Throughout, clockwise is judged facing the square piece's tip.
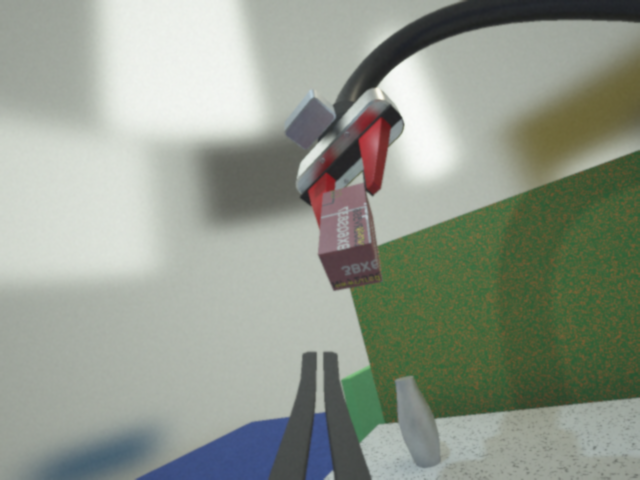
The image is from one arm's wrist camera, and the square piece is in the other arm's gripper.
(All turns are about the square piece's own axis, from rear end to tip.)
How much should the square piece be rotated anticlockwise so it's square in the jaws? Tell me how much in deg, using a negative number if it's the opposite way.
30
